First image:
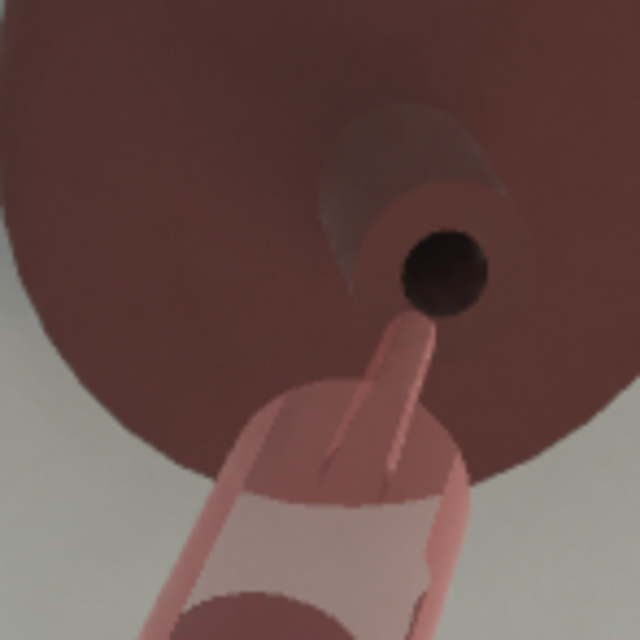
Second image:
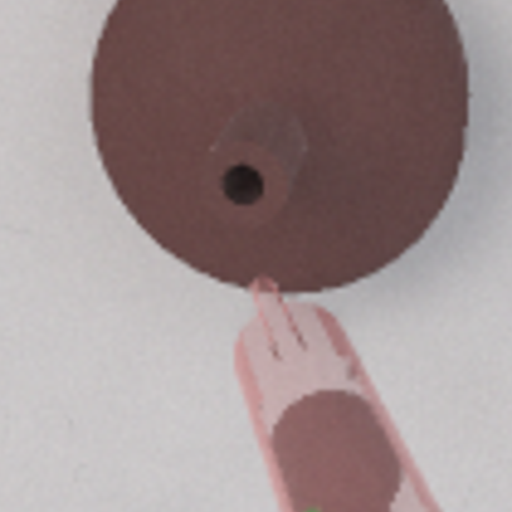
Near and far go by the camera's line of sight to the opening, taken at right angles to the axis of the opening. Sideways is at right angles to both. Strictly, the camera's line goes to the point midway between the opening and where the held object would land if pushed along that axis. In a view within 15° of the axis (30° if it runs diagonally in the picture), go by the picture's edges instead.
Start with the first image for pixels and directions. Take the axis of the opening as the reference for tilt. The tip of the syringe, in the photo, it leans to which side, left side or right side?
right
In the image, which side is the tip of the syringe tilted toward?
Right
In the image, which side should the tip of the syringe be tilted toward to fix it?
Left
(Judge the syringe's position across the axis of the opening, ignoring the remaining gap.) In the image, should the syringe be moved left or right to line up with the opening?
Right
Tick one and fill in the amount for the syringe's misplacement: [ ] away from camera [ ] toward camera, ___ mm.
Toward camera, 6.8 mm
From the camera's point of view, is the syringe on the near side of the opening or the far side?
The near side.
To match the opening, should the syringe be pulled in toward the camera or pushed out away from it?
Pushed out
